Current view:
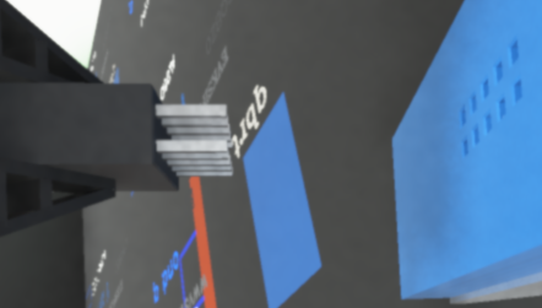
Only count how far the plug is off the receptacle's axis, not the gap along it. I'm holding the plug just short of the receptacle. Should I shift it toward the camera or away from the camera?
I should shift it toward the camera.
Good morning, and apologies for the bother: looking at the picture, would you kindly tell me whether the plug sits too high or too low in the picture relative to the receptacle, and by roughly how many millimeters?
Too low, by 4.9 mm
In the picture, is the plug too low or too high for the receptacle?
It's too low in the picture.
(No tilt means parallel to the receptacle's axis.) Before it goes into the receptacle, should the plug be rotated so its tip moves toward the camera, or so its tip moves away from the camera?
It should be rotated so its tip moves toward the camera.
